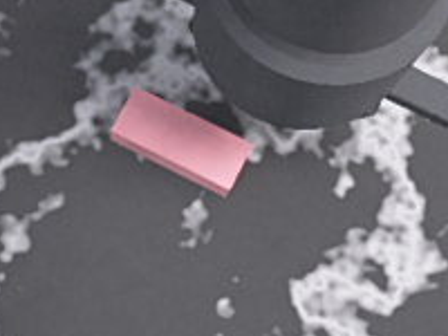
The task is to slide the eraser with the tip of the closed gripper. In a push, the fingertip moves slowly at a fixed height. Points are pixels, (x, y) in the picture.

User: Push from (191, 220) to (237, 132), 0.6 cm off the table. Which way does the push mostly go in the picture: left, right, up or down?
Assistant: up

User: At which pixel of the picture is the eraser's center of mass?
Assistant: (180, 142)

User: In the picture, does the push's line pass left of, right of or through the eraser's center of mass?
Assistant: Right of it

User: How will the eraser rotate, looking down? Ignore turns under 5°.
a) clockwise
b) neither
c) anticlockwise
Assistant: c
